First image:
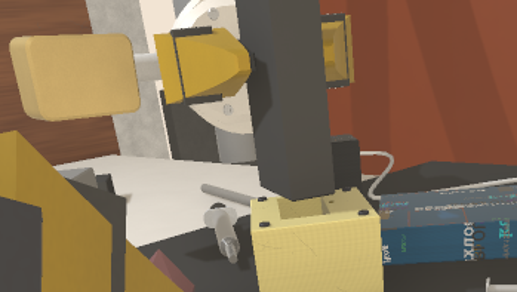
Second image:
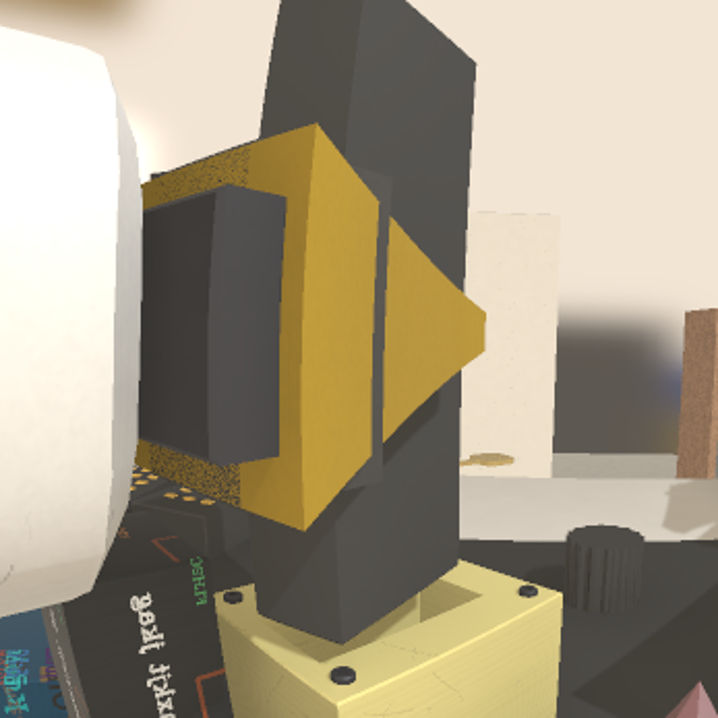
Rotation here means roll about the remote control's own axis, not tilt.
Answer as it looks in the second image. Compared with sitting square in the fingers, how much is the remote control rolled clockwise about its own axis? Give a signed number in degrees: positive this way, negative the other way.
-8
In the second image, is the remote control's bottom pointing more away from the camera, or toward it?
away
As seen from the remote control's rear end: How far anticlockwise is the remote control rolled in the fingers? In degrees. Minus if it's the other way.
+8
